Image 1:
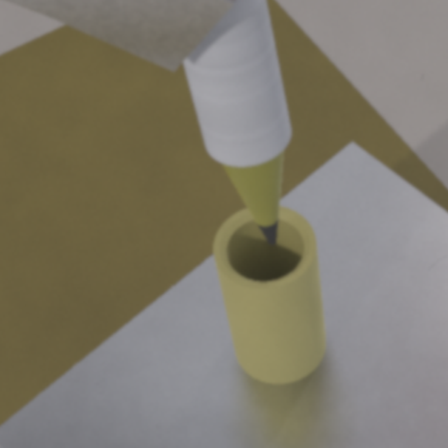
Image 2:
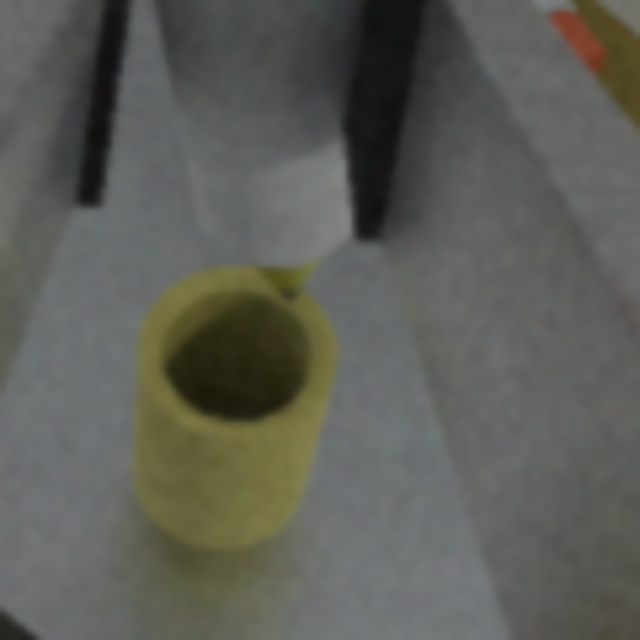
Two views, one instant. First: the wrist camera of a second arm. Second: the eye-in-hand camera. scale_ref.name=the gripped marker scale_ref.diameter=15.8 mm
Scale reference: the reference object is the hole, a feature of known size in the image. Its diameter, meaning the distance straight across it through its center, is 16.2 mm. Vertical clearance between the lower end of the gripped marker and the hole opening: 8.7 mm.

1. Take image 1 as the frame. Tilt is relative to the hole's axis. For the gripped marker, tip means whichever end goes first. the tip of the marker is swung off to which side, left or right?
right
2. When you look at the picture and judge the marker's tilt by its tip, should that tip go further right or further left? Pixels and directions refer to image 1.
The tip should go further left.
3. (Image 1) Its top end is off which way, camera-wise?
Away from the camera.
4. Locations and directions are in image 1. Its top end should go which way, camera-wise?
Toward the camera.
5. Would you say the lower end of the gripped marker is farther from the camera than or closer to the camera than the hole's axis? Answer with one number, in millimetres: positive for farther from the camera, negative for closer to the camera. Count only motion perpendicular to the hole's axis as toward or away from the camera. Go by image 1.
-6
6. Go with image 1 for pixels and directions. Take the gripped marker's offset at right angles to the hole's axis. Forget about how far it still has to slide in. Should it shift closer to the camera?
No
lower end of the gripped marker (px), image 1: (272, 242)
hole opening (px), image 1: (264, 245)
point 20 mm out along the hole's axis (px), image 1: (255, 186)
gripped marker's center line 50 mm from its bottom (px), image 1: (227, 44)
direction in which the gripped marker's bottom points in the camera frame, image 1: [0.08, 0.65, 0.76]
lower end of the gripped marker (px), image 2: (289, 294)
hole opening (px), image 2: (237, 351)
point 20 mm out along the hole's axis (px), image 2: (249, 274)
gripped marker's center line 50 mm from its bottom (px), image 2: (269, 94)
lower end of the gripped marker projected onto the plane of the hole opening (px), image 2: (283, 326)
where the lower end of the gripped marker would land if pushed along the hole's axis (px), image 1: (276, 266)
